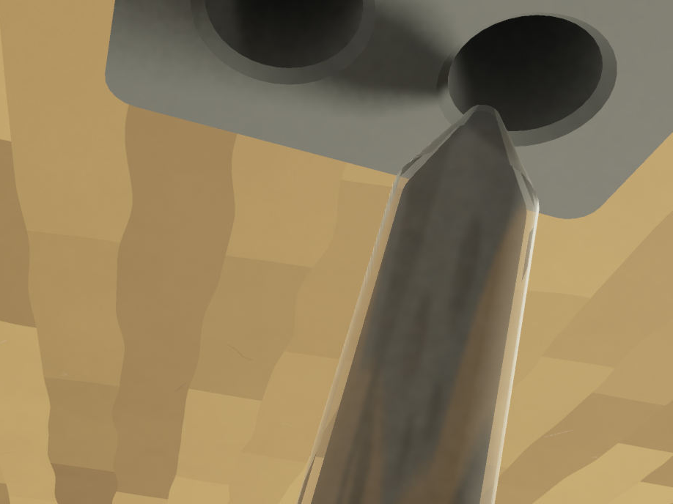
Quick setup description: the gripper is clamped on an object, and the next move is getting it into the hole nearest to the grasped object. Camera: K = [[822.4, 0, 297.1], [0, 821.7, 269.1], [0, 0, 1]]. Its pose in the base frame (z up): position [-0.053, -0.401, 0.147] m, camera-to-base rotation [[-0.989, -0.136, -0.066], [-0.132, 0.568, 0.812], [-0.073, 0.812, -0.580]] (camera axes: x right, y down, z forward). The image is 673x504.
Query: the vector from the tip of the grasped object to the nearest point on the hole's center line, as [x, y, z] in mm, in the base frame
[-4.9, -2.5, 0.0]
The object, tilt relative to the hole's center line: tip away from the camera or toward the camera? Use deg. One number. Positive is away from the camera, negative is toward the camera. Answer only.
5.0
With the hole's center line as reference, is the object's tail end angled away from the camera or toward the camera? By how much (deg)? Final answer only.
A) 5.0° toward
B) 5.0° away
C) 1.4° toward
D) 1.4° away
A
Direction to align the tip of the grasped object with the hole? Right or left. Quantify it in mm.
right, 5.5 mm
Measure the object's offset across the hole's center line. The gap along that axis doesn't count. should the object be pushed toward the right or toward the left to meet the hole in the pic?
toward the right
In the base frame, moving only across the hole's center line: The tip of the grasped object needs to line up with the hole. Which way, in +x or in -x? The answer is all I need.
-x
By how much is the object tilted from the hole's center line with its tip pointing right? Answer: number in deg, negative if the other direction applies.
11.2
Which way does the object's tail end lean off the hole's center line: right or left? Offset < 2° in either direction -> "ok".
left
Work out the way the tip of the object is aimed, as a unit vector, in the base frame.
[-0.21, 0.00, -0.98]
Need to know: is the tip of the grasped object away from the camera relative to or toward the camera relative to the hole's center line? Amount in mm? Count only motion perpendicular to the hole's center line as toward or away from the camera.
away, 0.4 mm
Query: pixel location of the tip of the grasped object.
[483, 117]
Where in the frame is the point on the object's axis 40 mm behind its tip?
[423, 380]
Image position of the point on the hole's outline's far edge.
[528, 137]
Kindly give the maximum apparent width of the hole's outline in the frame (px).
158 px
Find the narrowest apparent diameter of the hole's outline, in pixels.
113 px
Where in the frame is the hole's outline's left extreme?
[448, 96]
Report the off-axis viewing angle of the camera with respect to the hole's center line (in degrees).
42.6°
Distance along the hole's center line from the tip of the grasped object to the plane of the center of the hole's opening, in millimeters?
4.4 mm
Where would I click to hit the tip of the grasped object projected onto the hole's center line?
[527, 109]
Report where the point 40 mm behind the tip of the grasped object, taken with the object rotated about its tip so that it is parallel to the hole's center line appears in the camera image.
[506, 399]
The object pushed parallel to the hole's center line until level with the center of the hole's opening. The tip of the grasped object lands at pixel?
[481, 94]
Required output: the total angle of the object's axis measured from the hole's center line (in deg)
12.2°
